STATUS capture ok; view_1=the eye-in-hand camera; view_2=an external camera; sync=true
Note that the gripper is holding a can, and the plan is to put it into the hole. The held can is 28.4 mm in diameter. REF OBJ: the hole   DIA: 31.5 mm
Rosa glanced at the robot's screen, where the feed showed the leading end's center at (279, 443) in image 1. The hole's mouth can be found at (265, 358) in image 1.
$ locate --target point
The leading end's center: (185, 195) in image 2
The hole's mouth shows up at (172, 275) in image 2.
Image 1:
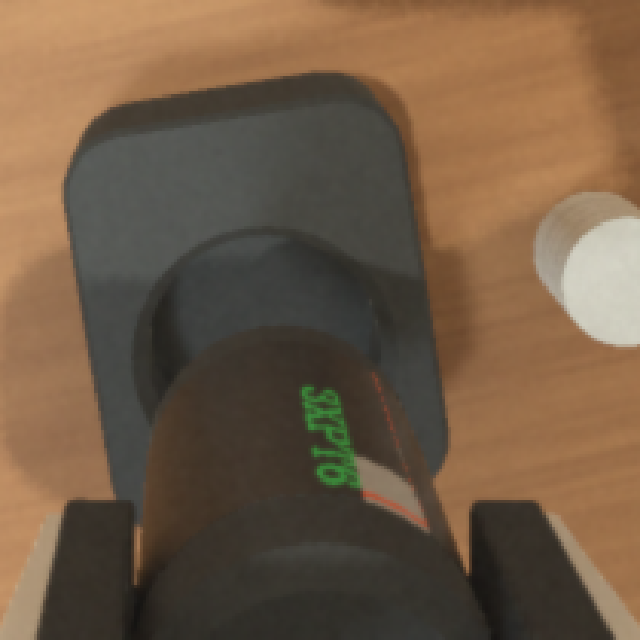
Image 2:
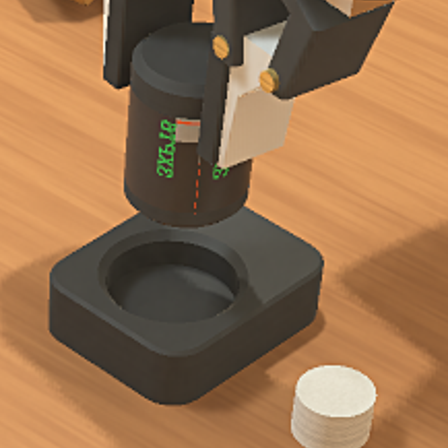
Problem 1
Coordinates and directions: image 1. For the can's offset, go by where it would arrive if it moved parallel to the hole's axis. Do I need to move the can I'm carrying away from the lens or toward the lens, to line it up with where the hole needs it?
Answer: I need to move it away from the lens.

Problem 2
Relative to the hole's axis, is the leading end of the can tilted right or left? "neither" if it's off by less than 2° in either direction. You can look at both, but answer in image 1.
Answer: neither
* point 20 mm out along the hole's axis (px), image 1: (277, 447)
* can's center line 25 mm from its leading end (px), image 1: (303, 620)
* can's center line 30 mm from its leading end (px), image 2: (195, 82)
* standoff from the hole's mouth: 21.9 mm
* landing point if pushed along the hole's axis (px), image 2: (178, 272)
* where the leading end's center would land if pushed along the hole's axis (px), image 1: (265, 345)

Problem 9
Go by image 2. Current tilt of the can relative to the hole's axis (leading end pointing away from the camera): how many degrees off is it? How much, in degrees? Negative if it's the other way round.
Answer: 0.0
